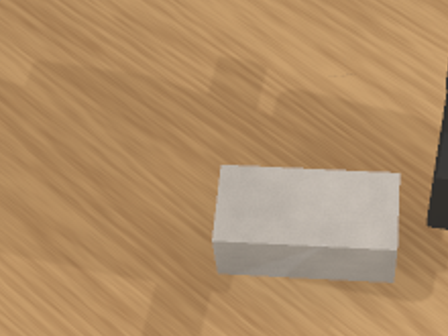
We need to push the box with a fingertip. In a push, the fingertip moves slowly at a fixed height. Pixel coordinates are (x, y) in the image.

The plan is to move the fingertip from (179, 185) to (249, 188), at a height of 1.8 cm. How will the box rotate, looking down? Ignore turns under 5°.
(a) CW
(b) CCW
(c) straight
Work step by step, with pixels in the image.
In the image, it goes mostly right.
The center of mass is at (307, 224).
The push's line passes above the center of mass.
Pushing right, above the center of mass, turns it clockwise.
Answer: a
